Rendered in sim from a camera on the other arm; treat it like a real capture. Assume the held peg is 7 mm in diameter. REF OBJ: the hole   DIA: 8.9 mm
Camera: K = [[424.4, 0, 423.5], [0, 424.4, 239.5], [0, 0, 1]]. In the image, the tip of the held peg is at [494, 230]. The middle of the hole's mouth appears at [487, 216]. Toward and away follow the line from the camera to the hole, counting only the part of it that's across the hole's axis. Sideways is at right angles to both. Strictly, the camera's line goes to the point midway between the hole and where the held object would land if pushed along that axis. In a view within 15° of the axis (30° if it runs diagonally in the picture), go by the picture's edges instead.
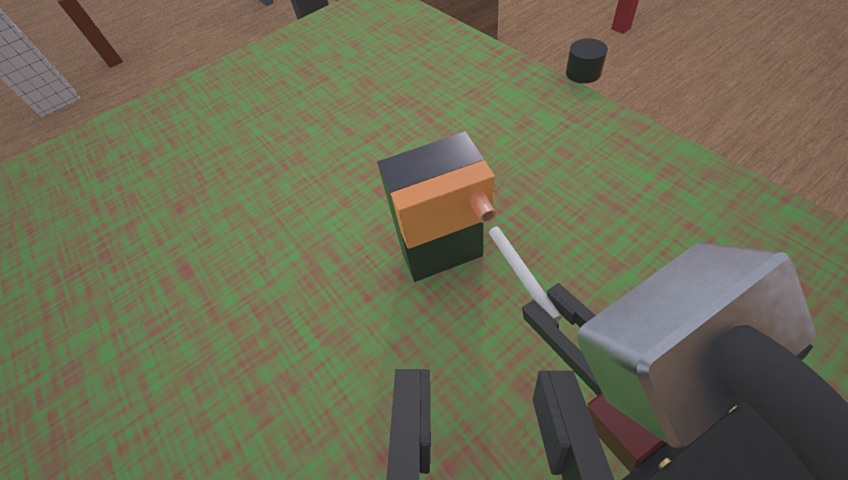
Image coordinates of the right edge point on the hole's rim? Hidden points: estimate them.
[494, 212]
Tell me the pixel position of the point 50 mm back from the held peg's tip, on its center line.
[537, 293]
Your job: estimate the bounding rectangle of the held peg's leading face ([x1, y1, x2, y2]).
[489, 226, 499, 235]
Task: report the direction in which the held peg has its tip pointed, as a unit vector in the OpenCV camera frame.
[-0.37, -0.69, 0.62]
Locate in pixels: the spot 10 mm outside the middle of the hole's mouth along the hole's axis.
[494, 228]
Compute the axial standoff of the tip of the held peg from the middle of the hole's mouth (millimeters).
12 mm
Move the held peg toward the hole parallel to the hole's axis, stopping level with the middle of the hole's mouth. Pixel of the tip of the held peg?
[485, 216]
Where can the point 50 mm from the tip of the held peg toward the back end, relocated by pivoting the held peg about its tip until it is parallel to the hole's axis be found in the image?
[534, 298]
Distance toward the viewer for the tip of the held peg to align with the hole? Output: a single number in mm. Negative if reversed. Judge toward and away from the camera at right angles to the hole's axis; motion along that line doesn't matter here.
-1
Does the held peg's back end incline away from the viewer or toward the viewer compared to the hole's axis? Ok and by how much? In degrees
toward, 4 deg
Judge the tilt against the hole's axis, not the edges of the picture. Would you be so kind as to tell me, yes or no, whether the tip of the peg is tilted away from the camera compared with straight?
Yes
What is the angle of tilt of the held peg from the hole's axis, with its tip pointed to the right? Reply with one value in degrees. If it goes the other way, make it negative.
-3
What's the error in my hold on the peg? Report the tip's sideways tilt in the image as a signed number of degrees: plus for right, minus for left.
-3°
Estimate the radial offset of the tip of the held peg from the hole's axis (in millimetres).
2 mm
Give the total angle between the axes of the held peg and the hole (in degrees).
5 deg
